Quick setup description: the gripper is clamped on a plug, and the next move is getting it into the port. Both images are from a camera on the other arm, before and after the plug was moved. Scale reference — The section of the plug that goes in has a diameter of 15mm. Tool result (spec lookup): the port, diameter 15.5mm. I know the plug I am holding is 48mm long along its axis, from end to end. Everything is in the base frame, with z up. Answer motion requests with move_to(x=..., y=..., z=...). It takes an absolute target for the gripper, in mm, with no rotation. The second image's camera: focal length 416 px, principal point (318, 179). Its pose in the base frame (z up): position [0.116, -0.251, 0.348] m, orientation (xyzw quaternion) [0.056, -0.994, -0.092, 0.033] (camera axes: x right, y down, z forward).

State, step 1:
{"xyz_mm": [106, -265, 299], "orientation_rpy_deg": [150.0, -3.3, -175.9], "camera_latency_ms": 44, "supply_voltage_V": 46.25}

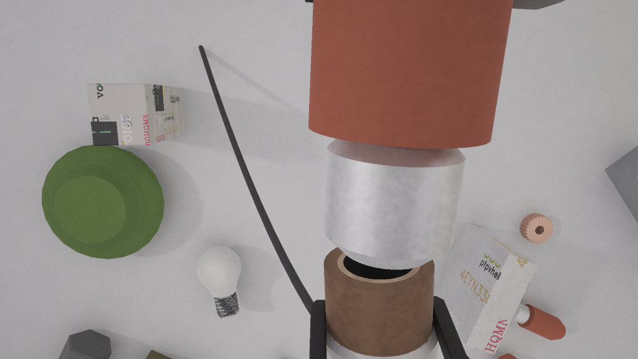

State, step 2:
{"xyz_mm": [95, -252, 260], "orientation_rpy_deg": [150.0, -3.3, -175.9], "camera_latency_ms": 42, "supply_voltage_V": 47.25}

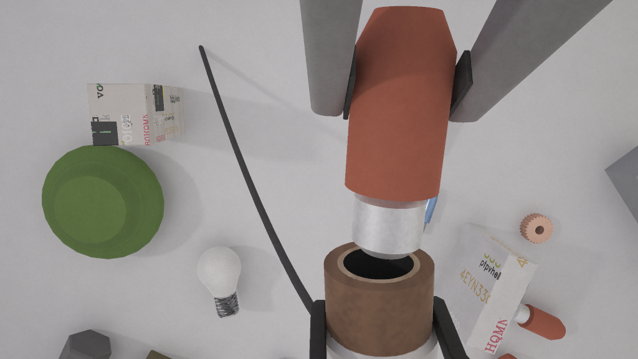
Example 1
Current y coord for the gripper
-252
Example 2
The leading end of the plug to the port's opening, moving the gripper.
move_to(x=96, y=-248, z=259)
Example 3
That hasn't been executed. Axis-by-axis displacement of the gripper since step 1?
[-11, 13, -39]
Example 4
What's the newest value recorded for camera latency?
42 ms
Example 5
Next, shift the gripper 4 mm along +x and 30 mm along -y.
move_to(x=99, y=-282, z=260)
